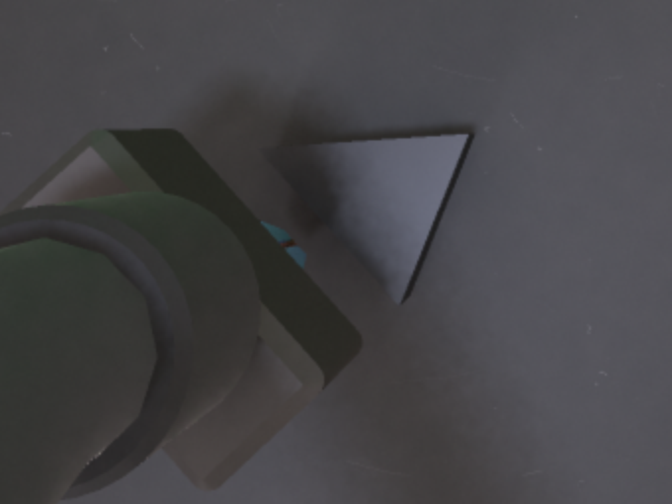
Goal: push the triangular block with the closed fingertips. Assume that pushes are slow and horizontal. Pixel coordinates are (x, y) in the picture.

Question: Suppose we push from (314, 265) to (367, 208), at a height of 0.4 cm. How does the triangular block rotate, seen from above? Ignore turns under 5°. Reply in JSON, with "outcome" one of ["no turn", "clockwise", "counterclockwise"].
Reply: {"outcome": "no turn"}
